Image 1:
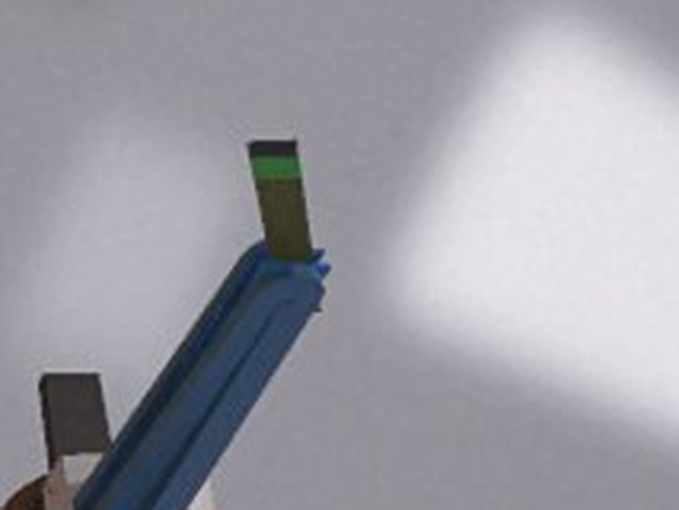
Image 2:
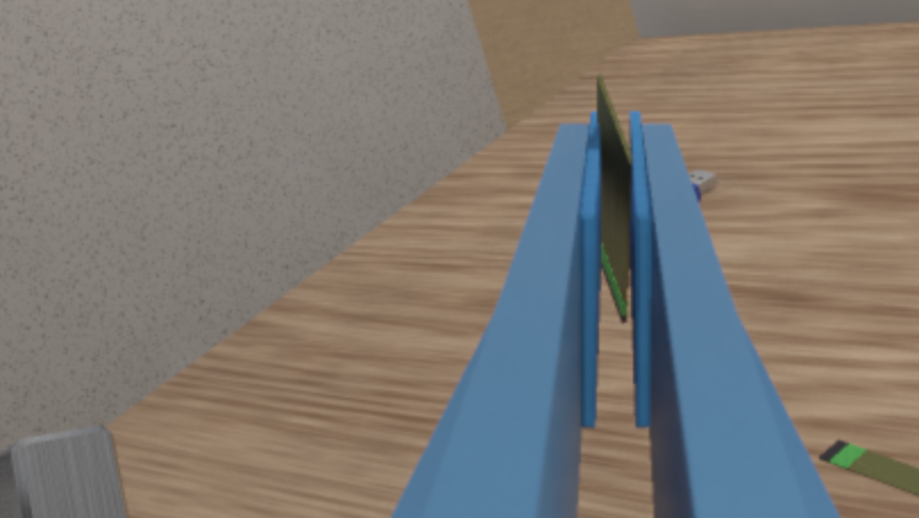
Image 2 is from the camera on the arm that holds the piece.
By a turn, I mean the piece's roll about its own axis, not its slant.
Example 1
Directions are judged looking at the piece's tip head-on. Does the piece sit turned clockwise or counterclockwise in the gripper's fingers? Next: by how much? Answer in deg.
20° clockwise

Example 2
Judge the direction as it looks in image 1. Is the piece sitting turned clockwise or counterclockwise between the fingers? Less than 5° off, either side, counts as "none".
clockwise

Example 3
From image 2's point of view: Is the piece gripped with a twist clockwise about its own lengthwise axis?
no
